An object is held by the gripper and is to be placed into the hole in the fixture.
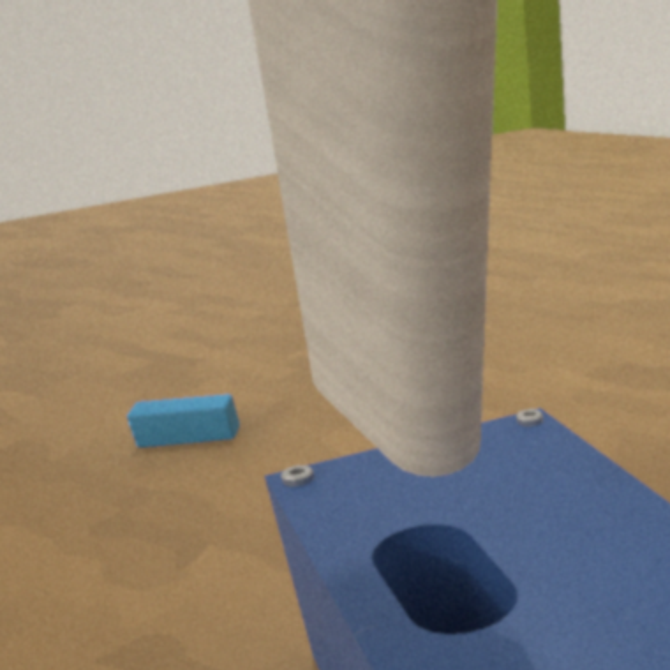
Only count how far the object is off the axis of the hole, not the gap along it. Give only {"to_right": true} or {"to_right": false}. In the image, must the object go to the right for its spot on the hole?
{"to_right": true}

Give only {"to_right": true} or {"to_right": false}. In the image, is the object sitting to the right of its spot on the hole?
{"to_right": false}

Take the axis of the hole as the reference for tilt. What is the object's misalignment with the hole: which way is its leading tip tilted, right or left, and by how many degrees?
Left, 4 degrees

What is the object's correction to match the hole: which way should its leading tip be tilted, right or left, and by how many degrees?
Right, 4 degrees

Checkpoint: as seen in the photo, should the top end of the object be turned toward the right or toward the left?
left

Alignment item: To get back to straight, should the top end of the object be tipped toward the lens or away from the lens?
The top end should be tipped 22° away from the lens.

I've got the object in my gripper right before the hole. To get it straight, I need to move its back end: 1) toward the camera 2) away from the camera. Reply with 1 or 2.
2

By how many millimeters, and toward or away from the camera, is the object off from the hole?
2 mm away from the camera.

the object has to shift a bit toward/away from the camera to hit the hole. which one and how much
toward, 2 mm

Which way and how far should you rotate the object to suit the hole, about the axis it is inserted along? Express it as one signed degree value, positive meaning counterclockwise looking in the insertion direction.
-15°
